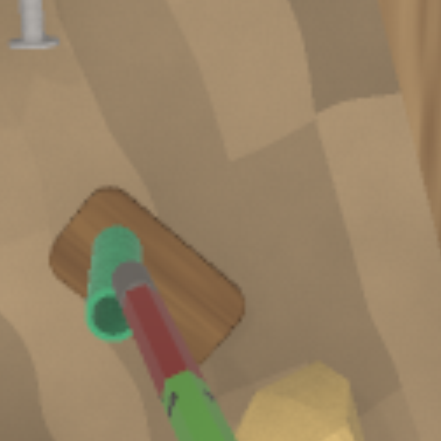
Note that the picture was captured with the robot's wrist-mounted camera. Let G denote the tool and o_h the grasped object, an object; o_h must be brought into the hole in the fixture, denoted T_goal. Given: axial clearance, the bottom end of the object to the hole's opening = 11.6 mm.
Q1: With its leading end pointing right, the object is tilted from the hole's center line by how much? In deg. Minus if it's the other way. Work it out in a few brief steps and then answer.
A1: Leading end at [129, 278]
50 mm back along its center line: [177, 379]
If it were straight, that would be at [125, 388]
The difference has a component of 51.5 px right
At about 6.46 px/mm, that's 51.5 / 6.46 = 8.0 mm
Its tail end leans asin(8.0 / 50) = 9° that way, so its leading end points left
=> -9

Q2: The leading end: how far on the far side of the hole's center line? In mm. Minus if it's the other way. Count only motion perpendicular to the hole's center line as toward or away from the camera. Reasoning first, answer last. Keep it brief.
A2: Leading end at [129, 278], hole at [112, 315]
Gap along the axis ≈ 11.6 mm
Pushed straight in, it lands at [130, 258]
Its miss has a component of 58.0 px closer to the camera
Scale that way ≈ 4.82 px/mm
Offset = 58.0 / 4.82 = 12.0 mm
=> -12.0

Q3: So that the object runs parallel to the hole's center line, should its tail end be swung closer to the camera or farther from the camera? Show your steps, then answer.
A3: Leading end at [129, 278]
50 mm back along its center line: [177, 379]
If it were straight, that would be at [125, 388]
The difference has a component of 10.6 px closer to the camera
At about 6.0 px/mm, that's 10.6 / 6.0 = 1.8 mm
Its tail end leans asin(1.8 / 50) = 2° that way, so its leading end points farther from the camera
=> Farther

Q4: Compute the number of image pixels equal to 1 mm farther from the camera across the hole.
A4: 4.7

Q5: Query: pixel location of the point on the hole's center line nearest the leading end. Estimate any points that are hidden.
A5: [111, 337]

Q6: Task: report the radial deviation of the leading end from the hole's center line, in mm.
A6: 12.4 mm
